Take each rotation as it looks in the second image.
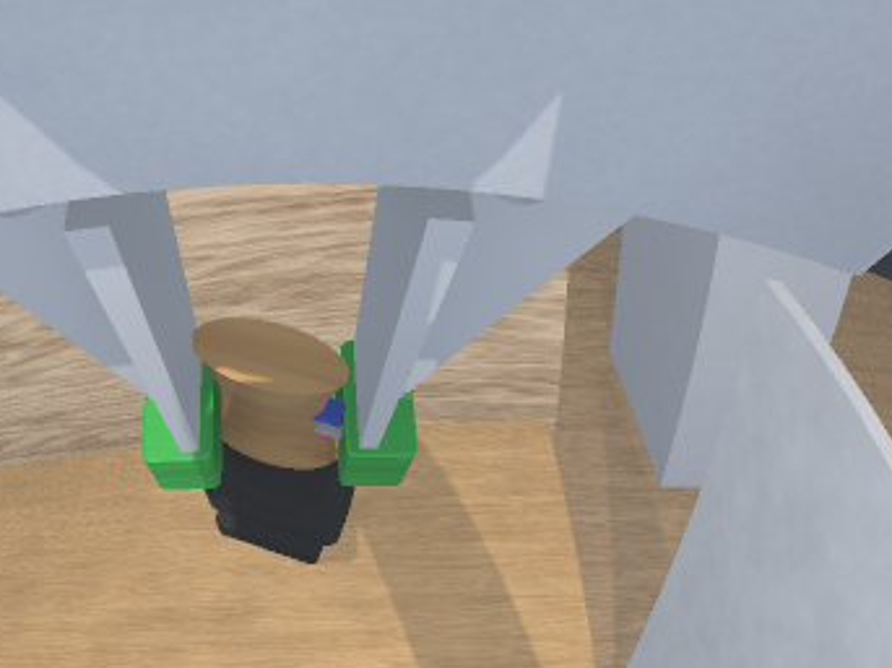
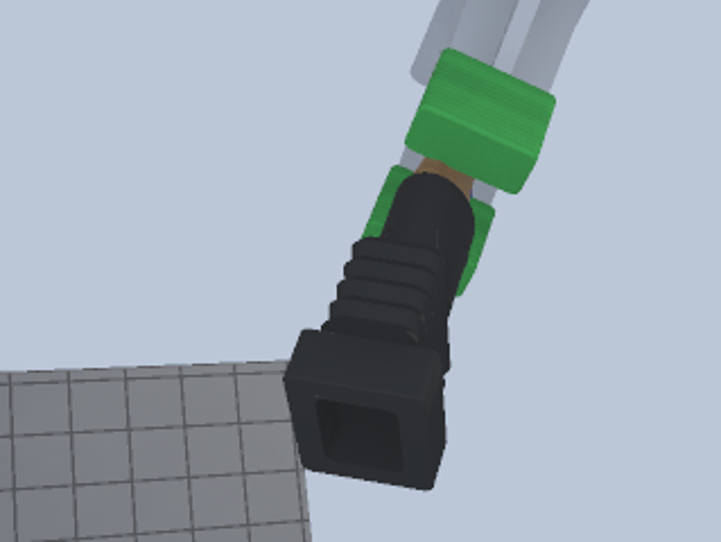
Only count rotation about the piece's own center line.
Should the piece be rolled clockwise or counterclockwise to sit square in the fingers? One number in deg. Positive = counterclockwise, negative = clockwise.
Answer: -20
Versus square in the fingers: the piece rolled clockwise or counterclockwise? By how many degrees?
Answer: counterclockwise, 20 degrees
